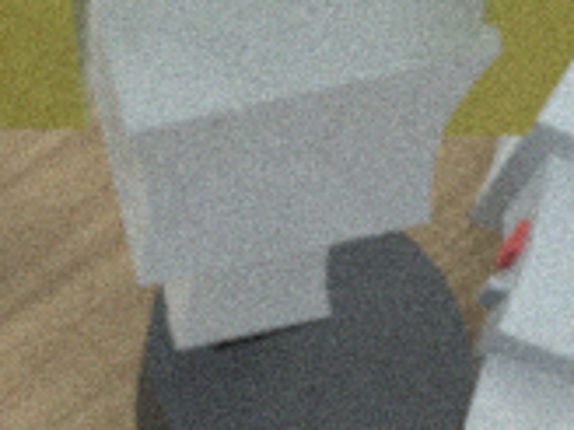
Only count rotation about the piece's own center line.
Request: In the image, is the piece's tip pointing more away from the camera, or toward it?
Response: away
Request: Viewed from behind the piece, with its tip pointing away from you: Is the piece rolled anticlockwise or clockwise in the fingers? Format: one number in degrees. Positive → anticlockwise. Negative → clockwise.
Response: 14
